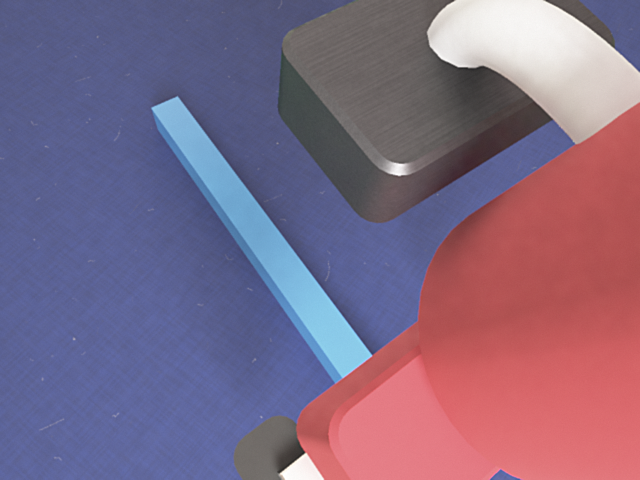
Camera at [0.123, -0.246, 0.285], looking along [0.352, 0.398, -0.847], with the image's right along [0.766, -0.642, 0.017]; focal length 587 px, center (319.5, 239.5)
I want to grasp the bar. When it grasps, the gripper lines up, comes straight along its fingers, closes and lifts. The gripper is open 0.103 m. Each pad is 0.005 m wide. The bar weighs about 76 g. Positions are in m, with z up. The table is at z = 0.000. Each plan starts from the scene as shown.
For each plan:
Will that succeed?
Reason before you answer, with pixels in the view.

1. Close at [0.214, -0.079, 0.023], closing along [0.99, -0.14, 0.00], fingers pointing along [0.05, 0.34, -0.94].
Open fingertips: [155, 245] and [323, 164]
Their height above the table: 0.023 m
Way in: clear.
Between the pads: nothing. They close 0.003 m short of it.
Answer: No.

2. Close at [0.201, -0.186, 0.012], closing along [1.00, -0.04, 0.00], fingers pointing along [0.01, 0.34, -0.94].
Open fingertips: [267, 439] and [433, 313]
Their height above the table: 0.012 m
Way in: clear.
The fingers overlap it by 0.008 m from their tips.
Width at the pads: 0.018 m
Once gripped, the pads press on it head-on.
Weight: about 76 g
Center of mass: [266, 249]
The pads can hold that.
Answer: Yes.

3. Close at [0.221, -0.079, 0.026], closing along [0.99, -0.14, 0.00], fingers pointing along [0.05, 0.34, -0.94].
Open fingertips: [166, 236] and [333, 156]
Their height above the table: 0.026 m
Way in: clear.
Between the pads: nothing. They close 0.007 m short of it.
Answer: No.

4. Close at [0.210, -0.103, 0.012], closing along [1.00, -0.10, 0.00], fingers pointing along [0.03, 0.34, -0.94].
Open fingertips: [180, 295] and [342, 204]
Their height above the table: 0.012 m
Way in: clear.
The fingers overlap it by 0.009 m from their tips.
Width at the pads: 0.017 m
Once gripped, the pads press on it head-on.
Weight: about 76 g
Center of mass: [266, 249]
The pads can hold that.
Answer: Yes.

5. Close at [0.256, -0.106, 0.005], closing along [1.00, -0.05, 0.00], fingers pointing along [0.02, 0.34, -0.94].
Open fingertips: [259, 260] and [400, 173]
Their height above the table: 0.005 m
Way in: a finger hits the bar at [265, 257].
Answer: No.

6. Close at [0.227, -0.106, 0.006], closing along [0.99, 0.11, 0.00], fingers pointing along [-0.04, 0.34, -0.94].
Open fingertips: [223, 301] and [354, 188]
Their height above the table: 0.006 m
Way in: clear.
The fingers overlap it by 0.015 m from their tips.
Width at the pads: 0.018 m
Once gripped, the pads press on it about 10° from head-on.
Weight: about 76 g
Center of mass: [266, 249]
The pads can hold that.
Answer: Yes.

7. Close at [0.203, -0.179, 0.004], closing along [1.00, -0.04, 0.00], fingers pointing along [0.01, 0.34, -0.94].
Open fingertips: [262, 428] and [423, 307]
Their height above the table: 0.004 m
Way in: clear.
The fingers overlap it by 0.017 m from their tips.
Width at the pads: 0.018 m
Once gripped, the pads press on it head-on.
Weight: about 76 g
Center of mass: [266, 249]
The pads can hold that.
Answer: Yes.

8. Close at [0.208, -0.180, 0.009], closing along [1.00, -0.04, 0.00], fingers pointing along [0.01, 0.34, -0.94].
Open fingertips: [271, 419] and [432, 298]
Their height above the table: 0.009 m
Way in: clear.
The fingers overlap it by 0.012 m from their tips.
Width at the pads: 0.017 m
Once gripped, the pads press on it head-on.
Weight: about 76 g
Center of mass: [266, 249]
The pads can hold that.
Answer: Yes.
